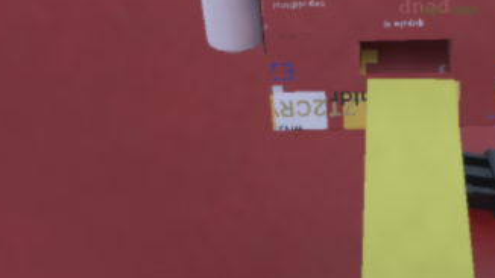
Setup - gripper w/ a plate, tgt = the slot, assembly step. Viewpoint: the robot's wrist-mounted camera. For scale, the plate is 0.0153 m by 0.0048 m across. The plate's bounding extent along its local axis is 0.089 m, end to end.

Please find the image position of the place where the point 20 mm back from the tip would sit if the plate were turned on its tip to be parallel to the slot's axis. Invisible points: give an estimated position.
(413, 150)
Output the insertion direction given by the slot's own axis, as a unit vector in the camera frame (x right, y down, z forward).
[-0.02, -0.55, 0.83]
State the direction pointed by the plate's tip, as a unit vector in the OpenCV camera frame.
[-0.01, -0.61, 0.79]
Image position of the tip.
(410, 90)
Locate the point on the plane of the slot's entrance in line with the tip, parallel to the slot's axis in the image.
(408, 49)
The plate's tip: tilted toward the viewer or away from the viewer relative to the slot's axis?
Toward
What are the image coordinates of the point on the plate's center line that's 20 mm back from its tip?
(412, 157)
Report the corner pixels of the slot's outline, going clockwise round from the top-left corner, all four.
(359, 41), (451, 38), (451, 72), (360, 74)
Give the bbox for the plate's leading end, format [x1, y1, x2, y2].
[367, 78, 454, 101]
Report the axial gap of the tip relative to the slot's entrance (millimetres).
16
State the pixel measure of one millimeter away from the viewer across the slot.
4.6
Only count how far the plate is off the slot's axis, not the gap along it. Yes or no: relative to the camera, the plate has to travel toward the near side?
No
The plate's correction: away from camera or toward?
Away from the camera.
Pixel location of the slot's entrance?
(405, 56)
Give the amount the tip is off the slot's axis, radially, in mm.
2
